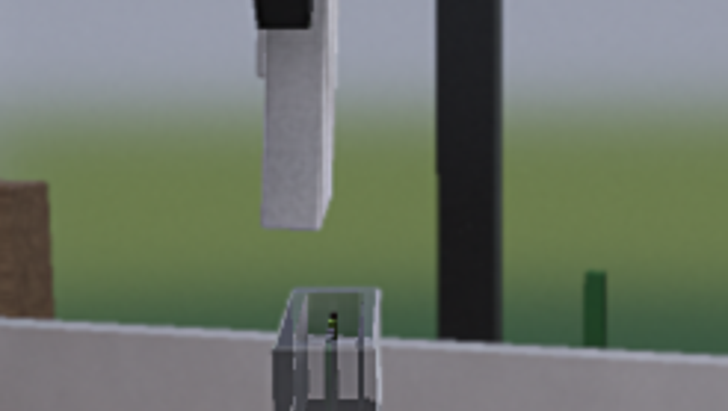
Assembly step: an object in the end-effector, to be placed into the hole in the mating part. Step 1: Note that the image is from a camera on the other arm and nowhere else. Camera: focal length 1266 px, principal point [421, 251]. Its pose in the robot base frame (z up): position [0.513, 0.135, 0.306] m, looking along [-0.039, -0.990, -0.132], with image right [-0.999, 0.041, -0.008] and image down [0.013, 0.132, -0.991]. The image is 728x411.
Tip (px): [297, 212]
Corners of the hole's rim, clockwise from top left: [306, 292], [363, 291], [357, 340], [292, 341]
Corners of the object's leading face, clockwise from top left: [278, 195], [330, 198], [320, 232], [259, 228]
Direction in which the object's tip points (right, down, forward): [-0.06, 0.98, 0.21]
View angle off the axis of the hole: 74°
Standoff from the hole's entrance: 11.6 mm
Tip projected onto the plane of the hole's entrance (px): [300, 326]
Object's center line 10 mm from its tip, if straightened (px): [295, 110]
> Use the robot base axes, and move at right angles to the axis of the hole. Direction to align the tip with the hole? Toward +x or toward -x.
-x
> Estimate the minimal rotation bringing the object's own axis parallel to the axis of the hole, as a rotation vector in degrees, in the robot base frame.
[0, 3, 0]
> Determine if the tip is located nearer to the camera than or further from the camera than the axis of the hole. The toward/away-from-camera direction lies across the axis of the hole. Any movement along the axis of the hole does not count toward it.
Nearer
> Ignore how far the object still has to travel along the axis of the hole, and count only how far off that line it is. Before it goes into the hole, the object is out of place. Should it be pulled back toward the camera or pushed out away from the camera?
Pushed out
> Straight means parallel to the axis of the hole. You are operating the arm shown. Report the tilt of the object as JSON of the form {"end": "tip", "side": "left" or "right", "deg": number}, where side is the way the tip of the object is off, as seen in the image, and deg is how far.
{"end": "tip", "side": "left", "deg": 3}
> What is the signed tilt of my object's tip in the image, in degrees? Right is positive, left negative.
-3°
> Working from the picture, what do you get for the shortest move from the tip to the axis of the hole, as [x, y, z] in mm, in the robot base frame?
[-2.8, -4.1, 0.4]
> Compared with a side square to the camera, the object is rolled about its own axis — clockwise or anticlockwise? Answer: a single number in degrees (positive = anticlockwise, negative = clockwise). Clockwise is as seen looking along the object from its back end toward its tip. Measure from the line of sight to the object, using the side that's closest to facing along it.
-4
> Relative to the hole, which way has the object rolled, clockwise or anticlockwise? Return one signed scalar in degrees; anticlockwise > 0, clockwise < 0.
0
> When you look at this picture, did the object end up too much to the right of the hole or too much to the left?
left
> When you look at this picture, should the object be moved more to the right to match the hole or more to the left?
right
